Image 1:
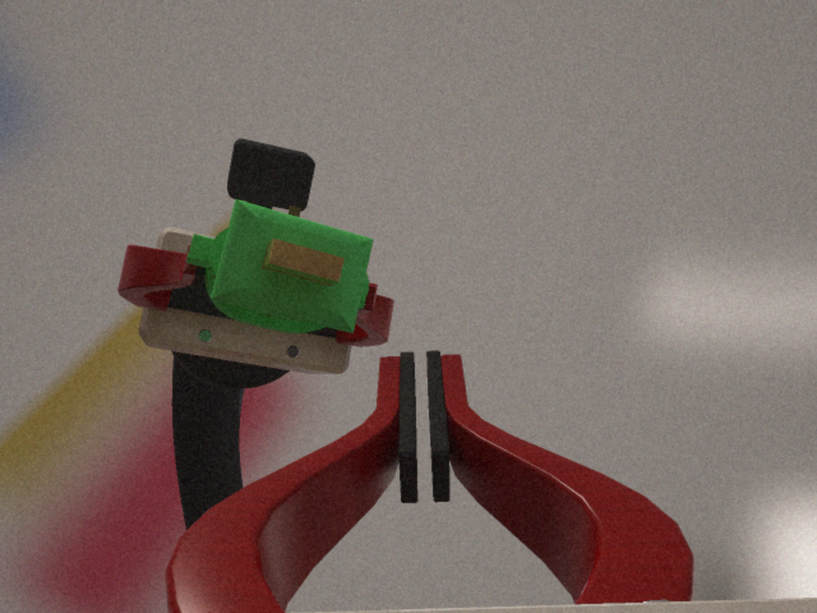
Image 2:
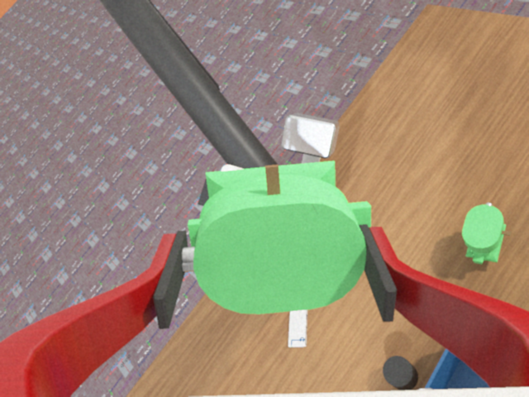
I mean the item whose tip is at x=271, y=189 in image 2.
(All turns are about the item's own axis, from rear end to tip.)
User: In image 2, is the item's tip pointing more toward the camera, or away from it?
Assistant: Away
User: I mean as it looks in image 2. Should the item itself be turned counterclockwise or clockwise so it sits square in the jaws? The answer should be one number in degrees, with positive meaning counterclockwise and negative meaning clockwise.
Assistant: -2.6
